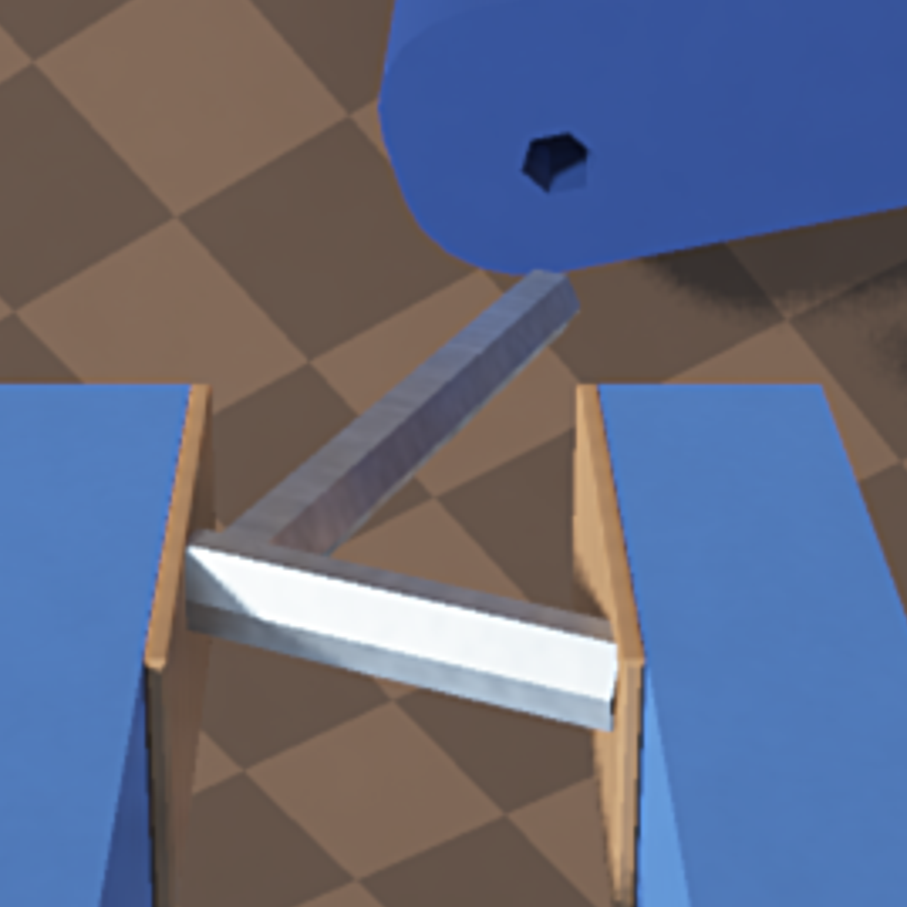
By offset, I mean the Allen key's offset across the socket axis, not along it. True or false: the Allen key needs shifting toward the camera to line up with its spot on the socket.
True
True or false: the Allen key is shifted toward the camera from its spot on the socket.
False
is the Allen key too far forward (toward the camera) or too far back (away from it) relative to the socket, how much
too far back, 4.2 mm
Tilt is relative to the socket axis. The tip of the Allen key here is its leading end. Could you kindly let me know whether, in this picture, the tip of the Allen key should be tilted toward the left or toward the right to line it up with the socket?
The tip should be tilted toward the left.
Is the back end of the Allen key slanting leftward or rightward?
It slants leftward.
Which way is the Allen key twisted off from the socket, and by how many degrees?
Clockwise, 17°
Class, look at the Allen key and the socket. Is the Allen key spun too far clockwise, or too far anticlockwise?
clockwise
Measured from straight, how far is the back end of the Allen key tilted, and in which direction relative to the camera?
22°, toward the camera
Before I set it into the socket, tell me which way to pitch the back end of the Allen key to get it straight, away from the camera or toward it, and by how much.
Away from the camera by 22°
